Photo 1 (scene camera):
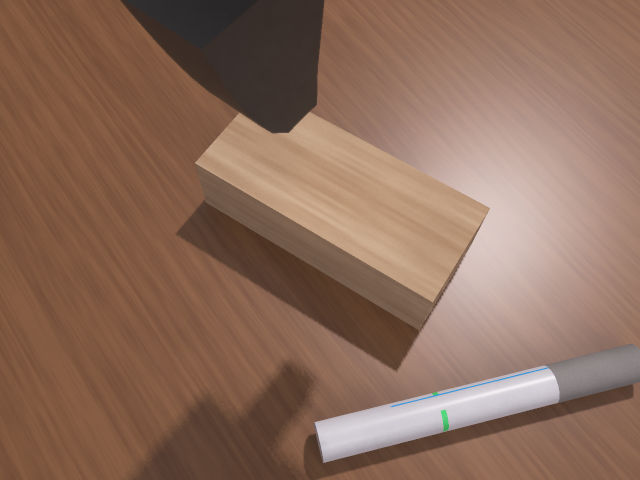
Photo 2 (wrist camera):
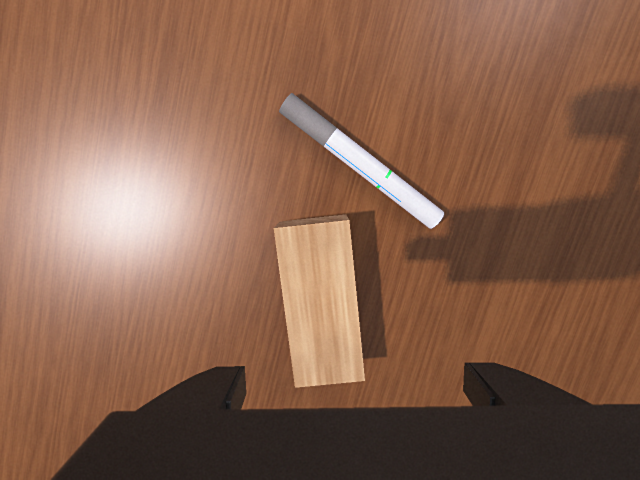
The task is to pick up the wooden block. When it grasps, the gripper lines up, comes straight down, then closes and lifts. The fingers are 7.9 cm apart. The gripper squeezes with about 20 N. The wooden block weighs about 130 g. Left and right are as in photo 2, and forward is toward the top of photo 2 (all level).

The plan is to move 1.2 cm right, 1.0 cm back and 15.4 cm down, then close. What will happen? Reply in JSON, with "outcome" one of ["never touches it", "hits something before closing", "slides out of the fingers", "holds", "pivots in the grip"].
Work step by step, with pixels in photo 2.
Open fingertips: (302, 282) and (404, 280)
Their height above the table: 0.8 cm
Way in: a finger hits the wooden block at (298, 286).
Answer: {"outcome": "hits something before closing"}

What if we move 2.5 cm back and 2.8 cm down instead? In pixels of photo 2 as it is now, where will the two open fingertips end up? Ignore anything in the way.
(260, 397) and (436, 394)

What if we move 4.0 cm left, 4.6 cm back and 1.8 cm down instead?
(165, 453) and (347, 451)

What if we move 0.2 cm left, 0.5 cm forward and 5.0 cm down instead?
(261, 315) and (421, 312)

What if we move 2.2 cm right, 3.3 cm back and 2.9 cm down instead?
(310, 411) and (484, 409)
